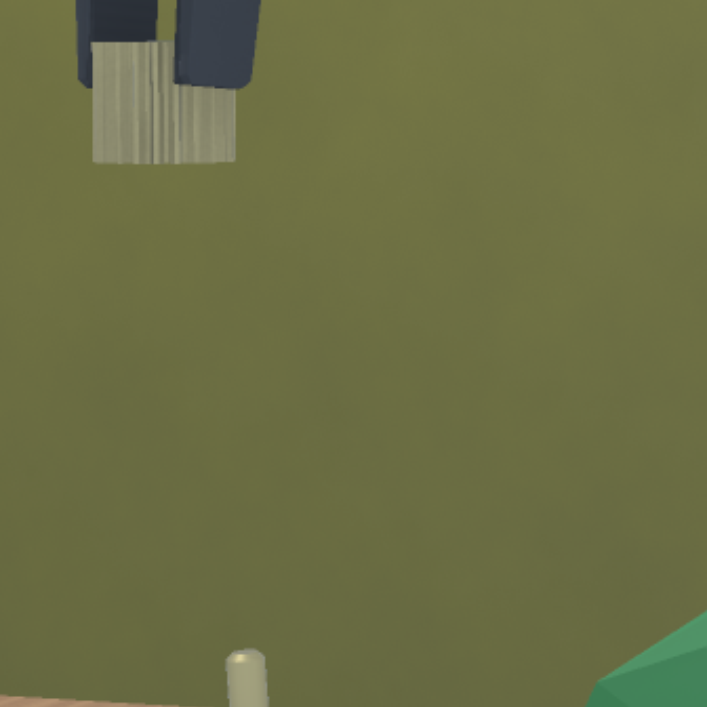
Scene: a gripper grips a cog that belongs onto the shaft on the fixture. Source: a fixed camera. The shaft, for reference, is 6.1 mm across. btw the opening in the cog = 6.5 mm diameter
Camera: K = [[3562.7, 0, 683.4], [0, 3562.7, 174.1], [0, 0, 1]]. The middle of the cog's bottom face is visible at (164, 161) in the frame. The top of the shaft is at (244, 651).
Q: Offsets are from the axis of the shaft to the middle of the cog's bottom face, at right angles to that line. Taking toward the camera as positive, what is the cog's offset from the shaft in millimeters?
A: -8 mm

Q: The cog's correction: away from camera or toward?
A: Toward the camera.

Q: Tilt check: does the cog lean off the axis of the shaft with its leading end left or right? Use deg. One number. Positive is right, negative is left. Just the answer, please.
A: -4

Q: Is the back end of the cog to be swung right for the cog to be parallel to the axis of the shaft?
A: no

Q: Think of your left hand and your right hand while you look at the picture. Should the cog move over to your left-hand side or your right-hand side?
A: It should move over to the right-hand side.

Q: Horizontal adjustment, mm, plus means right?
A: 6 mm

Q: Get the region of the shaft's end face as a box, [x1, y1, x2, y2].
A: [231, 649, 257, 654]

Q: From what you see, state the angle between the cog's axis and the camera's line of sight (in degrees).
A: 88°

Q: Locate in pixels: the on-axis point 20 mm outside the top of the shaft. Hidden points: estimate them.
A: (234, 526)

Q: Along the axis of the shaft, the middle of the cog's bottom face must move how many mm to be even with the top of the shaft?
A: 78 mm

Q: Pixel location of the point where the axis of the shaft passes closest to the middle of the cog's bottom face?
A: (206, 160)

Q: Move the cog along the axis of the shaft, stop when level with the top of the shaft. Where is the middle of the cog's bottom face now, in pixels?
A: (203, 646)

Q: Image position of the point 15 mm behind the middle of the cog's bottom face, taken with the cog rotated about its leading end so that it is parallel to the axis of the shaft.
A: (157, 66)
